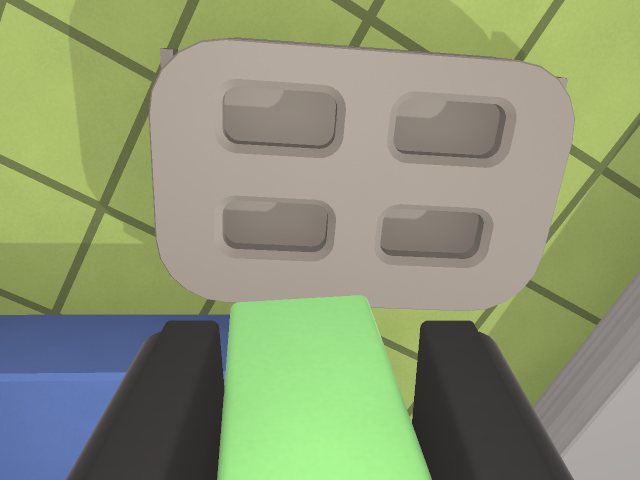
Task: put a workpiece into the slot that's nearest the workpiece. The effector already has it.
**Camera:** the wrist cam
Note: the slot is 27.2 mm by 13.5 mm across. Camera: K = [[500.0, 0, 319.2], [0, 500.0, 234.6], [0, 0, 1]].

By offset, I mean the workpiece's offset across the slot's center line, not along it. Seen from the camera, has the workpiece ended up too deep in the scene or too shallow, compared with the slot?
Too shallow
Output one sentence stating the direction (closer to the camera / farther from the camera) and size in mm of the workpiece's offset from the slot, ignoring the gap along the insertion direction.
The workpiece is 3 mm closer to the camera.
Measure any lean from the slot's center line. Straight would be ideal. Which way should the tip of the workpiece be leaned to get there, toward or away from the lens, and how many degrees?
Away from the lens, 4°
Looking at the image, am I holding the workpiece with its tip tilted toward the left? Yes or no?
Yes
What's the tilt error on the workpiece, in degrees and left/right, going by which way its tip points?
4° left
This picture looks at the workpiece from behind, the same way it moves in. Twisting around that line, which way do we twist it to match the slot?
Clockwise.
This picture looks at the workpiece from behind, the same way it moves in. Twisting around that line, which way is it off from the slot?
Counterclockwise.
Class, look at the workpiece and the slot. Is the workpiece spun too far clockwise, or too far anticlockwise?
anticlockwise
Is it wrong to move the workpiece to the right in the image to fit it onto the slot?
Yes
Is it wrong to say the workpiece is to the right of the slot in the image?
No
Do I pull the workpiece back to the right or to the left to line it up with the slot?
left
